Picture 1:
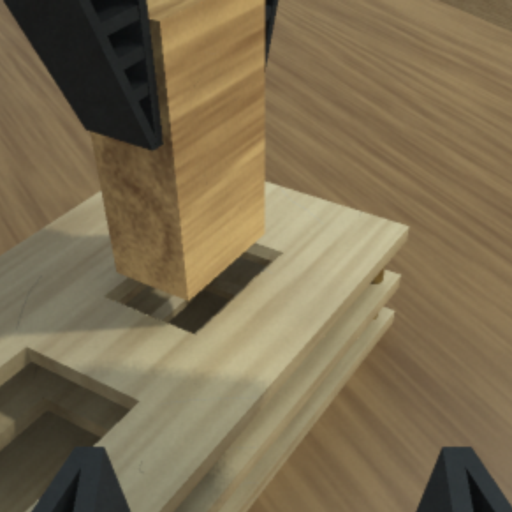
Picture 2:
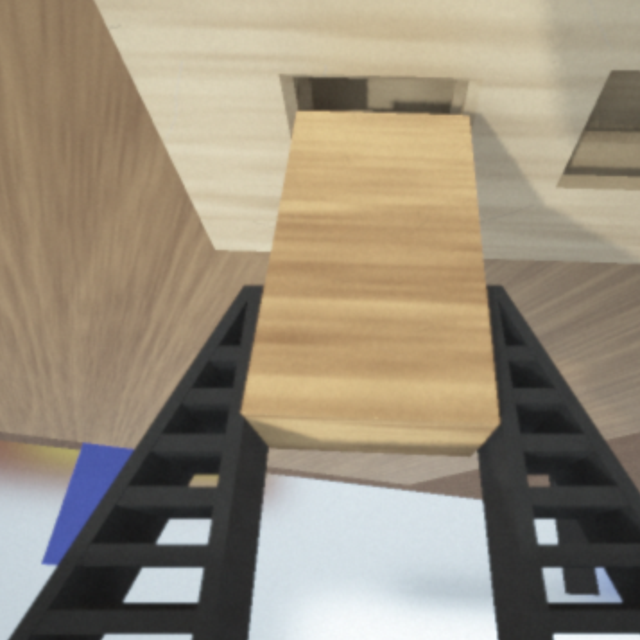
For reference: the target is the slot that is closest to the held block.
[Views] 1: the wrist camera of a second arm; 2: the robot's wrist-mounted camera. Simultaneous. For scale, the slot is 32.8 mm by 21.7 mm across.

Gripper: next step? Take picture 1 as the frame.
It's lined up and straight, so push it straight in.
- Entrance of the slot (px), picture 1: (196, 273)
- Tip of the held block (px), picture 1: (193, 252)
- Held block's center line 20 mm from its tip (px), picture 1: (185, 169)
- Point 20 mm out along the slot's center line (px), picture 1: (190, 195)
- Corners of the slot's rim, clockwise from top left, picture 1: (116, 294), (199, 228), (272, 254), (193, 327)
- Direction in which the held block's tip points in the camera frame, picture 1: [-0.01, 0.68, 0.73]
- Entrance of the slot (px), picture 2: (379, 131)
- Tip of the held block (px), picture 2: (381, 153)
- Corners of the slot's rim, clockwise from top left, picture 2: (291, 83), (470, 87), (453, 171), (305, 167)
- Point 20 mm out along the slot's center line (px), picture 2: (376, 208)
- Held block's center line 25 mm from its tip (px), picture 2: (377, 261)
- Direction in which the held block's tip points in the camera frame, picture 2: [0.04, -0.84, 0.54]
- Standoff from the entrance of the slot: 6.2 mm
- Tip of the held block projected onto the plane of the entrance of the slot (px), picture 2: (382, 131)
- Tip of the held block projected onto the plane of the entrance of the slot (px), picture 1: (195, 275)
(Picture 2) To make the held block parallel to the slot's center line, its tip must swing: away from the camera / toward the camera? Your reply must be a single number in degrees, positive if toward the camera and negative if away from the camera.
-0.1
